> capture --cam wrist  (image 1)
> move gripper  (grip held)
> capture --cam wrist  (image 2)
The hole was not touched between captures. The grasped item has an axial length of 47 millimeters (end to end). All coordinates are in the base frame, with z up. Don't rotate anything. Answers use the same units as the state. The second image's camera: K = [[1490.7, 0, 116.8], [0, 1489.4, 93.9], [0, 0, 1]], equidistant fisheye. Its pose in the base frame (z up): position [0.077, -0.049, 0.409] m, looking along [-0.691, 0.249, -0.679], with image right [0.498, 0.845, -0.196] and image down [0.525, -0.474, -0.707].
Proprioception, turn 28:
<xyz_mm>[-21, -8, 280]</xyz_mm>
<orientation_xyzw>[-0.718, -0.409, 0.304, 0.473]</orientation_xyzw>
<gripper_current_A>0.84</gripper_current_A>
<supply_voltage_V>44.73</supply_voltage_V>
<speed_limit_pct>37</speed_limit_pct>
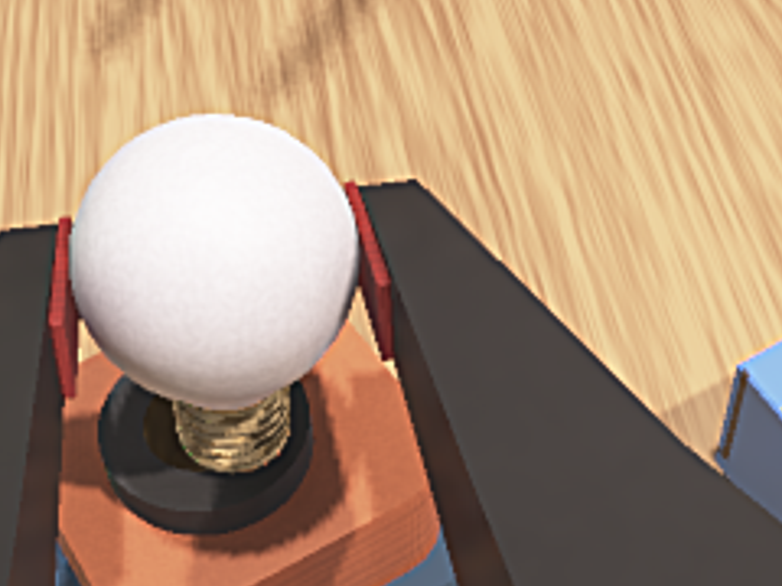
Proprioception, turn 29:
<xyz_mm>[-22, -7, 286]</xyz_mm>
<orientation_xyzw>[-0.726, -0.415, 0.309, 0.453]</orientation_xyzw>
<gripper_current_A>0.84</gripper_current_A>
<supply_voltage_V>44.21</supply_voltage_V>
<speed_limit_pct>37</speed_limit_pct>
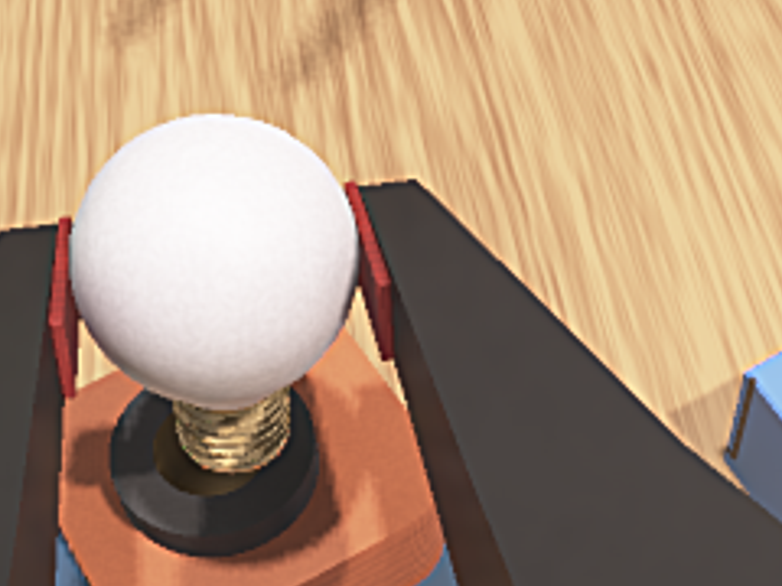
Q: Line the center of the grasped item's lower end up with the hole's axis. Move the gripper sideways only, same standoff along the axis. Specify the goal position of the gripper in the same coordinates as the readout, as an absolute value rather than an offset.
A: [-27, -9, 286]
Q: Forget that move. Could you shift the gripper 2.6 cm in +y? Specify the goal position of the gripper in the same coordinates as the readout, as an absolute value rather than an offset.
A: [-22, 19, 286]
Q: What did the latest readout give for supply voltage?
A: 44.21 V
